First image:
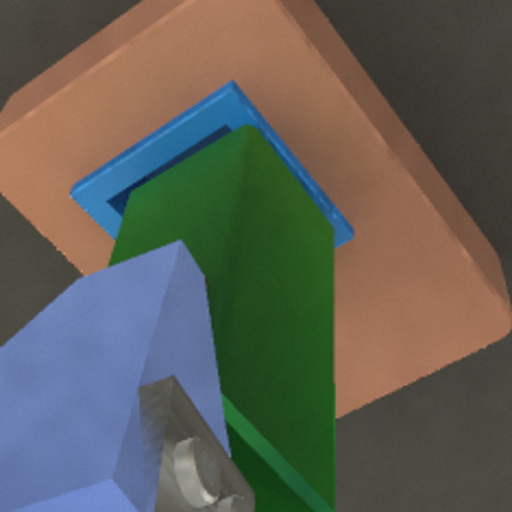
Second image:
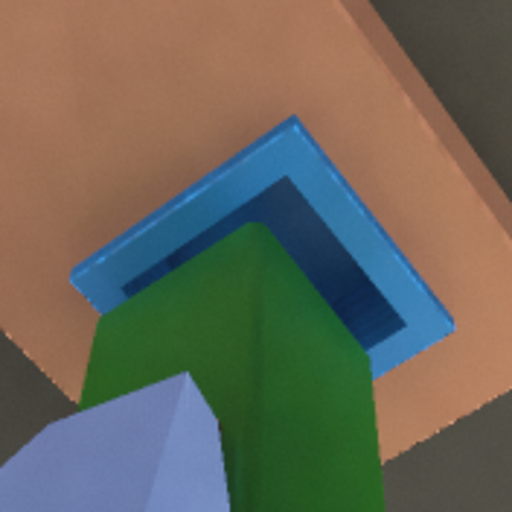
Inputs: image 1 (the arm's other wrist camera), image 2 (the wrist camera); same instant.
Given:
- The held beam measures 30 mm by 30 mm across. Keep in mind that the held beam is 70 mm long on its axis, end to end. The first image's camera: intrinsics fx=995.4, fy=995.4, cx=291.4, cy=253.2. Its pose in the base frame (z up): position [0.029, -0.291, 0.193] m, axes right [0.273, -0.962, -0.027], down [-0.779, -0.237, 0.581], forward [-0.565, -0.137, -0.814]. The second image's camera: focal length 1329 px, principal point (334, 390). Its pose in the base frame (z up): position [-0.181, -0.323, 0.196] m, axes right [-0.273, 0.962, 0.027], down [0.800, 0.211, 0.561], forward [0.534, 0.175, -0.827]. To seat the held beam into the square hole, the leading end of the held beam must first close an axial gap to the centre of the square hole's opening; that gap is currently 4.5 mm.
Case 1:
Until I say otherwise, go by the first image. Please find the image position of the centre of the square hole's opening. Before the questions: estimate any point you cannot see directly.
(212, 217)

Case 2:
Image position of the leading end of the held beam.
(232, 214)

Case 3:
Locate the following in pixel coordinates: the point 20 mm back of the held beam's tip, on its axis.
(223, 276)

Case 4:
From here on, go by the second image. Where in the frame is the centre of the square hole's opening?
(265, 307)

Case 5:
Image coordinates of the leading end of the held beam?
(235, 345)

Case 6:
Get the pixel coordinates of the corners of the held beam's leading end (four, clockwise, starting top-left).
(89, 323), (258, 215), (376, 365), (214, 459)

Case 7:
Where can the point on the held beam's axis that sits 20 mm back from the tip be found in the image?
(231, 424)

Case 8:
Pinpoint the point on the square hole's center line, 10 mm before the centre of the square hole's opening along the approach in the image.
(264, 343)

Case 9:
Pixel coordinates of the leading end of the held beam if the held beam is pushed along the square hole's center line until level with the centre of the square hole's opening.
(236, 328)

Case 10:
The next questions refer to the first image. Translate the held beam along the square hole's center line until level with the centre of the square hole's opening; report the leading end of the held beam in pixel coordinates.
(234, 202)

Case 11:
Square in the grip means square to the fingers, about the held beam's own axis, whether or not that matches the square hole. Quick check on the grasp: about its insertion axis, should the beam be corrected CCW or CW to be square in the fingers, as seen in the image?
CW

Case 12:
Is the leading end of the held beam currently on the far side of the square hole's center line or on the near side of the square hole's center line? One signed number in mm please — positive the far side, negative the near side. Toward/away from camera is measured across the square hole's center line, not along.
-4.4

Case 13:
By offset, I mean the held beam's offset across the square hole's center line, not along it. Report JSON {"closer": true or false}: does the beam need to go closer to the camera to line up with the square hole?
{"closer": false}

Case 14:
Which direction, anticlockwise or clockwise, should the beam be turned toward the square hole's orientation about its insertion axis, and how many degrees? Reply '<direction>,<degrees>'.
anticlockwise,1.6

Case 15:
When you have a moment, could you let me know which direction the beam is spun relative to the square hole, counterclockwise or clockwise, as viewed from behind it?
Clockwise

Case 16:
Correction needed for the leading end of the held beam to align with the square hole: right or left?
Left

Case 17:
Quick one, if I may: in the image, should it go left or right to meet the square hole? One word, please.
left
